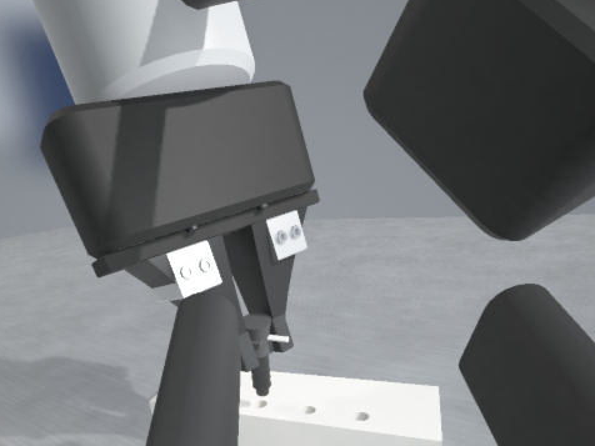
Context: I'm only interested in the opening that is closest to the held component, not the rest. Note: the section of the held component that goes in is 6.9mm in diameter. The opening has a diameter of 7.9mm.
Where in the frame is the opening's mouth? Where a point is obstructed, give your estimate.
(259,403)
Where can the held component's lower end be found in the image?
(262,392)
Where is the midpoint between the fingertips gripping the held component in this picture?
(260,357)
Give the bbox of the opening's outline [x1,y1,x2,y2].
[251, 399, 267, 407]
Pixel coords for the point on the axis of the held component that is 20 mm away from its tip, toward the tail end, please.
(259,360)
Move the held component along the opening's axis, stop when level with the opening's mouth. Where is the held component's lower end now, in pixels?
(264,407)
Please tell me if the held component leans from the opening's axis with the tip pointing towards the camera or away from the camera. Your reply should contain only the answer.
away
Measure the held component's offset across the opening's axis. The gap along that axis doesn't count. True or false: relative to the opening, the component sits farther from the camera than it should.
False
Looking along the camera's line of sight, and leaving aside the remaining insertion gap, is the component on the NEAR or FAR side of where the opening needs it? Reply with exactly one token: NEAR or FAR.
NEAR
